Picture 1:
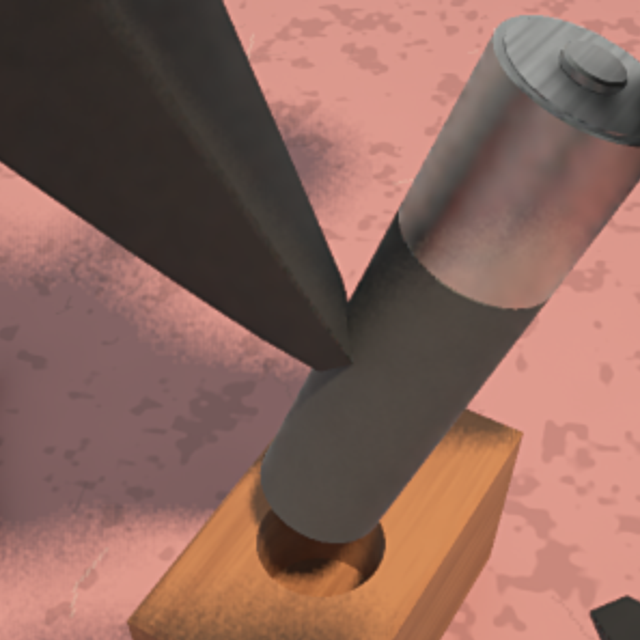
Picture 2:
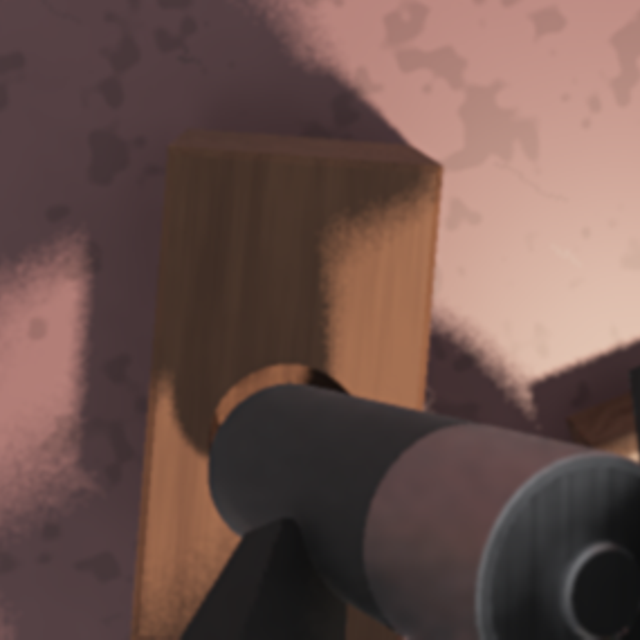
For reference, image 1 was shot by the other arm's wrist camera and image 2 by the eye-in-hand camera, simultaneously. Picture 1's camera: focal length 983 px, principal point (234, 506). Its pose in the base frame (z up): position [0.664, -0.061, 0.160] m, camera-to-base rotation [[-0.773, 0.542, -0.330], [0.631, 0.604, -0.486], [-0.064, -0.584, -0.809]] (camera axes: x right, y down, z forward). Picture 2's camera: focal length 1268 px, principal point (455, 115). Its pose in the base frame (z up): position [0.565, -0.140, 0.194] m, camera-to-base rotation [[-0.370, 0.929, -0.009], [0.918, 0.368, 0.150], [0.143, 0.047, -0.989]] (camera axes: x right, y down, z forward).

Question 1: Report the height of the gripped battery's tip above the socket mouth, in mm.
11.7
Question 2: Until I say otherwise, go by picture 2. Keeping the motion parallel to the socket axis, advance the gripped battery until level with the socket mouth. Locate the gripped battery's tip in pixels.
(283, 434)
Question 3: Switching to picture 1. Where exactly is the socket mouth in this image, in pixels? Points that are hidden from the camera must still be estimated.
(320, 541)
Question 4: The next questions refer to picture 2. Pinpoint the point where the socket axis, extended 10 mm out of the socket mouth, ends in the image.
(288, 467)
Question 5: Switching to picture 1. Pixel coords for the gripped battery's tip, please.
(321, 488)
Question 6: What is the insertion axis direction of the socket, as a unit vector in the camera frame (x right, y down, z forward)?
[0.06, 0.58, 0.81]
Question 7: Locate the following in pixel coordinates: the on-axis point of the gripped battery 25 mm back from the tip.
(396, 371)
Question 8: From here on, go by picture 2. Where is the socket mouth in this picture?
(287, 441)
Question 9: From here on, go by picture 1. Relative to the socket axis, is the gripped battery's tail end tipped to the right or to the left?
right
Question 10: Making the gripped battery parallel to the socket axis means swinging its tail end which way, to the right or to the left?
left
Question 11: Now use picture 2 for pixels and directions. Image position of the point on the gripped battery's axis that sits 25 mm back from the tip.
(370, 498)
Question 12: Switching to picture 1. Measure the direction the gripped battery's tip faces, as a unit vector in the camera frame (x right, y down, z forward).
[-0.29, 0.54, 0.79]
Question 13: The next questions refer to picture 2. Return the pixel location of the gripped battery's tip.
(284, 464)
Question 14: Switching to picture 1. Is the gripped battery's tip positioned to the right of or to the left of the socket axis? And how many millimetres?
0.0 mm
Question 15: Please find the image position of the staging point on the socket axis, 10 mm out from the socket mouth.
(321, 501)
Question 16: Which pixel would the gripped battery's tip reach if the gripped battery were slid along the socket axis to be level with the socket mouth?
(320, 535)
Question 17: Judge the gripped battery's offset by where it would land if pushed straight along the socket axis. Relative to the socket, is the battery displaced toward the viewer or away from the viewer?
Away from the viewer
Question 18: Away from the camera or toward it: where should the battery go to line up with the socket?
Toward it
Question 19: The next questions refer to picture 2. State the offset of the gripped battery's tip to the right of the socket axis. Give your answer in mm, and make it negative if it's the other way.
-0.4
